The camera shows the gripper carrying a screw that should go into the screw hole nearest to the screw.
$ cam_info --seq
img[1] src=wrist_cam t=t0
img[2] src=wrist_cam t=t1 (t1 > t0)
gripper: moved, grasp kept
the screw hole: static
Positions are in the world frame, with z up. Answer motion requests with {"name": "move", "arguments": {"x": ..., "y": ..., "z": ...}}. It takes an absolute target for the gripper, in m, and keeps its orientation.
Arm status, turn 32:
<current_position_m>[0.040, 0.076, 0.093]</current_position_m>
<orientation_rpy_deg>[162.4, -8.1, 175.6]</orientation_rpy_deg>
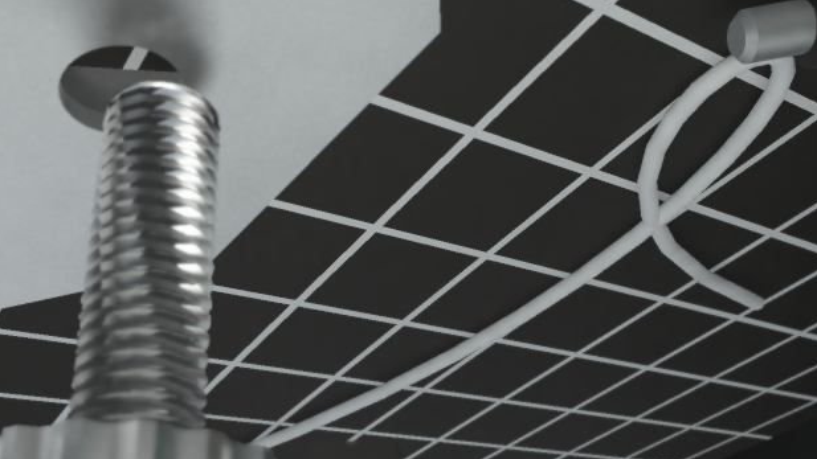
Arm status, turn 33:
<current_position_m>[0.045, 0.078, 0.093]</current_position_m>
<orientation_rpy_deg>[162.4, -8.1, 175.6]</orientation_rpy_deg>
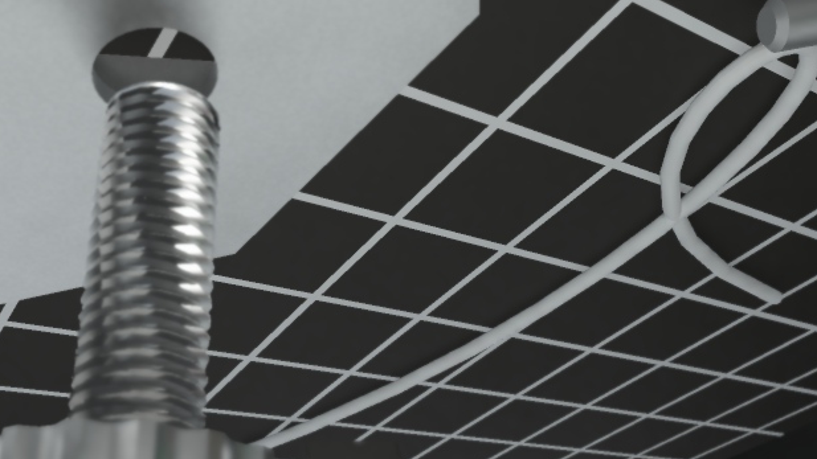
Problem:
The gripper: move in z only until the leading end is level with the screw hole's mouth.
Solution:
{"name": "move", "arguments": {"x": 0.045, "y": 0.078, "z": 0.089}}

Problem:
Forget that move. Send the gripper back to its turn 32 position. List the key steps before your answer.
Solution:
Now at [0.045, 0.078, 0.093]
Move by [-0.005, -0.002, 0.000]
x: 0.045 - 0.005 = 0.040
y: 0.078 - 0.002 = 0.076
z: 0.093 + 0.000 = 0.093
Answer: {"name": "move", "arguments": {"x": 0.040, "y": 0.076, "z": 0.093}}

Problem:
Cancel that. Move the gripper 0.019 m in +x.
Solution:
{"name": "move", "arguments": {"x": 0.064, "y": 0.078, "z": 0.093}}

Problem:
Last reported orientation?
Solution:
[162.4, -8.1, 175.6]
